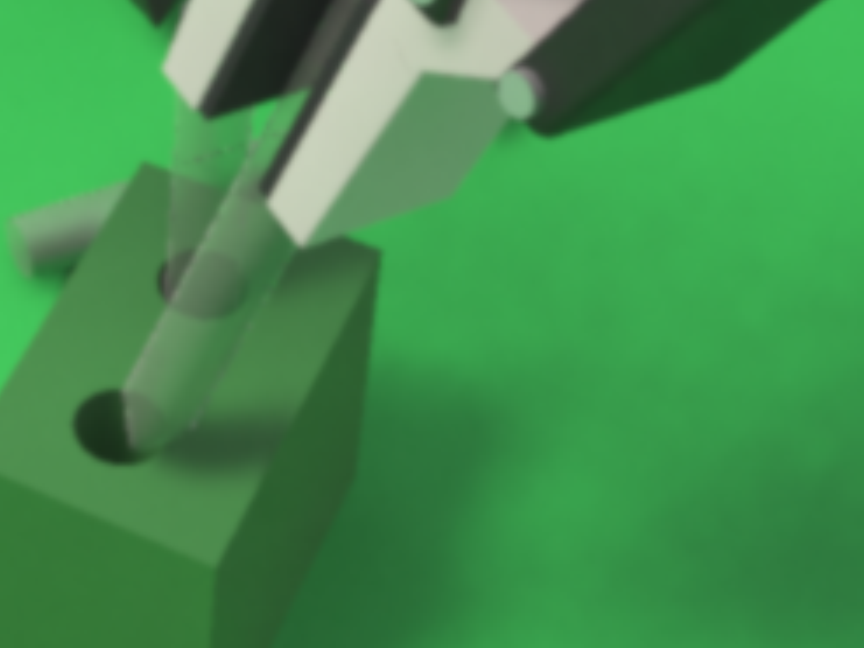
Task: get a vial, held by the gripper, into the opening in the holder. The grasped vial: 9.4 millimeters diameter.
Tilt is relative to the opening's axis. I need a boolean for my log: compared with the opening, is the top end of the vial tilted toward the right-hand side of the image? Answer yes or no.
yes

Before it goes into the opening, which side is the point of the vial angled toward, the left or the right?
It's angled toward the left.

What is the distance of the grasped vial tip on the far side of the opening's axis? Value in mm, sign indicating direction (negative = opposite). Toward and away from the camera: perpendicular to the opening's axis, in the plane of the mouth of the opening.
-3.7

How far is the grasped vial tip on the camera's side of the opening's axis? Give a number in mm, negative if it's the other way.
3.7
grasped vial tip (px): (139, 443)
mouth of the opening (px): (120, 427)
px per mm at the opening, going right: 8.1
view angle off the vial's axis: 41°
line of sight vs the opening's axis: 38°
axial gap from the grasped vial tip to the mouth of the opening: 1.8 mm
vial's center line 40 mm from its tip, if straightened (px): (150, 224)
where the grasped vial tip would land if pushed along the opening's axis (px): (138, 452)
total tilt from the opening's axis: 17°
